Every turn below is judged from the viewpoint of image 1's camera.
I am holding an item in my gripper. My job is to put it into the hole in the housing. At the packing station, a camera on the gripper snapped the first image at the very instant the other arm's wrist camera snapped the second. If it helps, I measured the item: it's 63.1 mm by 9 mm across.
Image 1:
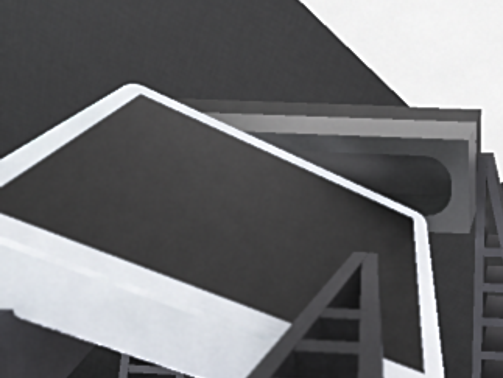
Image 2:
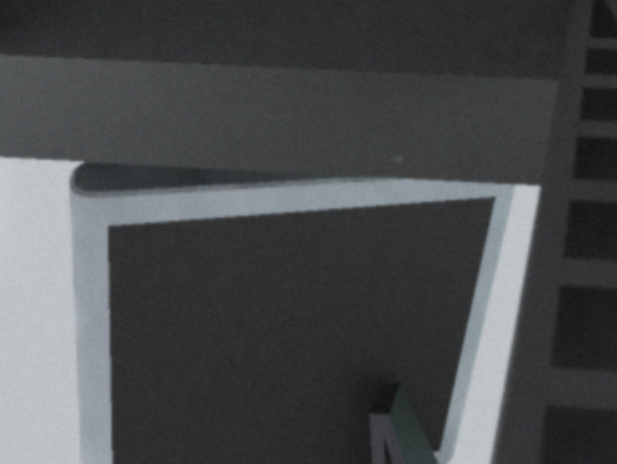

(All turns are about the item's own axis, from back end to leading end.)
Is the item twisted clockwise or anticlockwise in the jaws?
clockwise
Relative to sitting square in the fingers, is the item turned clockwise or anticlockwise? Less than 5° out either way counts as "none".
clockwise
